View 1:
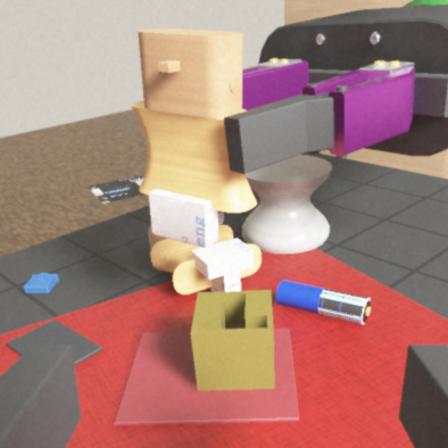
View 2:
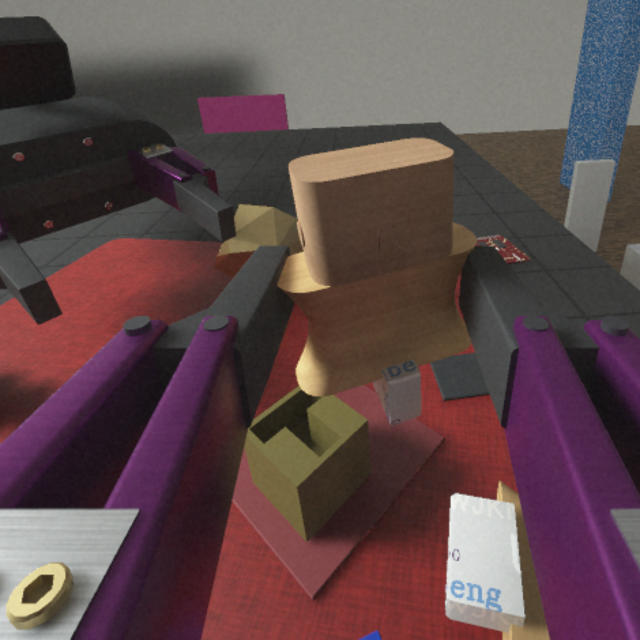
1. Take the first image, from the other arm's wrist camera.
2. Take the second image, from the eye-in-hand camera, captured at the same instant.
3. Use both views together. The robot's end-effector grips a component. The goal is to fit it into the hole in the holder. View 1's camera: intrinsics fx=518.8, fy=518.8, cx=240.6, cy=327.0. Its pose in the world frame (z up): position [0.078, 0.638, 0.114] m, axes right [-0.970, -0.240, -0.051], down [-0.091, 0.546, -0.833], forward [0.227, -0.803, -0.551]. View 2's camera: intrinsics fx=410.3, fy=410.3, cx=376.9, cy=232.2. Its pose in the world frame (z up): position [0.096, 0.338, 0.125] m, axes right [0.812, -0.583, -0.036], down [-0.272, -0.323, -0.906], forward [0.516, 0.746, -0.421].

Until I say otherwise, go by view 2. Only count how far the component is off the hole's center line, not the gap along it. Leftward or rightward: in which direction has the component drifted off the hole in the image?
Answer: Rightward

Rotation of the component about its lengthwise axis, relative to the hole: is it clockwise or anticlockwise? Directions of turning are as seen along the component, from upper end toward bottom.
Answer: Clockwise

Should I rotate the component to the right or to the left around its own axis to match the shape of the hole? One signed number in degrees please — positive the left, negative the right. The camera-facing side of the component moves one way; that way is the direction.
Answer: -29.2

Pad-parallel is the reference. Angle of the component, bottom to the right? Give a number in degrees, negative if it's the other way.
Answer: 4.1

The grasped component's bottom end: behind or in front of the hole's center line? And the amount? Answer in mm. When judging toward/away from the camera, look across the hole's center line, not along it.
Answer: In front, 12.7 mm

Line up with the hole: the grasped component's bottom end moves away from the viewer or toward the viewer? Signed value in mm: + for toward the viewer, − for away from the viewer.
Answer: -12.7

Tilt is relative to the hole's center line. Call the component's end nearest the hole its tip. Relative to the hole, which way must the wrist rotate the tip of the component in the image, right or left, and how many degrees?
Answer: Left, 2.5 degrees

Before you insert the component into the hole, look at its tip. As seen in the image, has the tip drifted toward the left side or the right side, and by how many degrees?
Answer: The right side, 2.5 degrees

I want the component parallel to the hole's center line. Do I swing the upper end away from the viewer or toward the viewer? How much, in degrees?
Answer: Away, 2.5°

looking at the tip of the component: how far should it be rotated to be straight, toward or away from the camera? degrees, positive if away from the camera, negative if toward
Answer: -2.5°
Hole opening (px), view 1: (233, 310)
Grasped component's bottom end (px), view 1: (197, 231)
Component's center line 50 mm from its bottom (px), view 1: (193, 118)
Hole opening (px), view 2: (304, 424)
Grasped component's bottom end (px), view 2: (389, 388)
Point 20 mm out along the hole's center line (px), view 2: (298, 385)
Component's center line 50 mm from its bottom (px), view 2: (379, 263)
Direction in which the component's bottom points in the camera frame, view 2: [0.07, 0.88, 0.46]
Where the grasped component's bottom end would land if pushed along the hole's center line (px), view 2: (391, 440)
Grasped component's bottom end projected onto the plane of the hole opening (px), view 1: (202, 279)

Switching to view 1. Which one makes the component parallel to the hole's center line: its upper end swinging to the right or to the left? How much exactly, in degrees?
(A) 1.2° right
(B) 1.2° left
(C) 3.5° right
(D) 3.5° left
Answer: D

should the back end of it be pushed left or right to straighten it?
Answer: left
